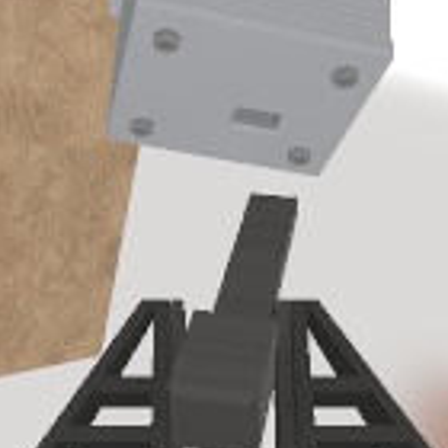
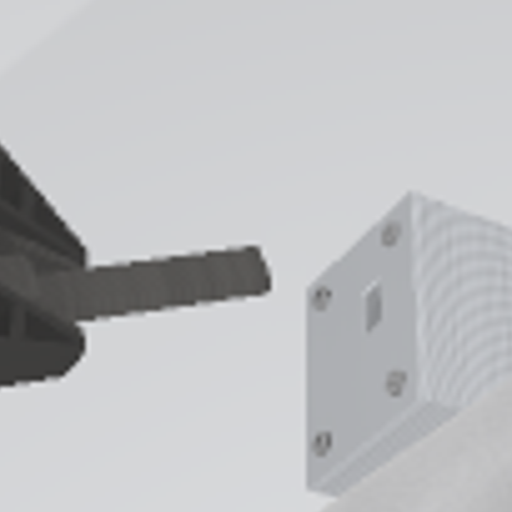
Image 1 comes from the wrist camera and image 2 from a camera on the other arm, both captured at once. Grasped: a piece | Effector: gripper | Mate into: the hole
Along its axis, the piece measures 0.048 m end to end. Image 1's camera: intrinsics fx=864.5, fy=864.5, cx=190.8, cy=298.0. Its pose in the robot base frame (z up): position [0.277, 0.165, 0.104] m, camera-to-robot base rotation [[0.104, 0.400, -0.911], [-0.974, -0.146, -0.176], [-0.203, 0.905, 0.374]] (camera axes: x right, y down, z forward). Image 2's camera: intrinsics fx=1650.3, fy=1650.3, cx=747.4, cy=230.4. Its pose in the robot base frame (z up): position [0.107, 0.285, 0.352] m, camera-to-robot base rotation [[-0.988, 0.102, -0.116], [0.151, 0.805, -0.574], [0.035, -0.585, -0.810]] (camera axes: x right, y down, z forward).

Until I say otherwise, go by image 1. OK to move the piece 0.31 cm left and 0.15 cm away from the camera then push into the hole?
Not yet. Swing the piece's rear end 8° right and 26° away from the camera, pivoting on its leading end. Roll it 18° clockwise, as seen from its rear end. Then make that move, and guide it straight in.
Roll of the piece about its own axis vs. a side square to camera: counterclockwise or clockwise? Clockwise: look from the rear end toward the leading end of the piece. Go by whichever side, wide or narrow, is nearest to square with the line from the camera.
counterclockwise
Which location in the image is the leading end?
[273, 205]
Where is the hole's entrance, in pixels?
[255, 120]
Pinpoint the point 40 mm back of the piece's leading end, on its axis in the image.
[225, 379]
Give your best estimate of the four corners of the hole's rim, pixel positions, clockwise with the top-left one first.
[236, 107], [282, 116], [274, 132], [230, 123]
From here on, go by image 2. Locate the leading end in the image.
[264, 269]
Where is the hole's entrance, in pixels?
[371, 306]
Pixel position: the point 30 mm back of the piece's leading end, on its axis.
[58, 298]
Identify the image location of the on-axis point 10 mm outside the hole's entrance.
[316, 289]
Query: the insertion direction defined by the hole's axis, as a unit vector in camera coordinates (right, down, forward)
[0.73, 0.30, 0.62]
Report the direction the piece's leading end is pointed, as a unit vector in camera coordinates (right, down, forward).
[0.86, -0.13, 0.49]
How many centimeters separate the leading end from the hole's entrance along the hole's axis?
1.77 cm
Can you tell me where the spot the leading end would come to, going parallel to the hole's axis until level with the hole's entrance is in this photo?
[363, 300]
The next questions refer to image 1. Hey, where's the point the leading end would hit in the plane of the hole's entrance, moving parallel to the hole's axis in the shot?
[275, 114]
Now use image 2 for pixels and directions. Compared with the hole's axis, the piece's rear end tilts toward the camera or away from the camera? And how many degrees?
away, 8°
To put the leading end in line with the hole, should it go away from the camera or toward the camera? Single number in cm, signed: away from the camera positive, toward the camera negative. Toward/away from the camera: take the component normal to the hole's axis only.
-0.34
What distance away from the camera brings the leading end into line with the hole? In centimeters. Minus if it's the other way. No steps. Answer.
-0.34
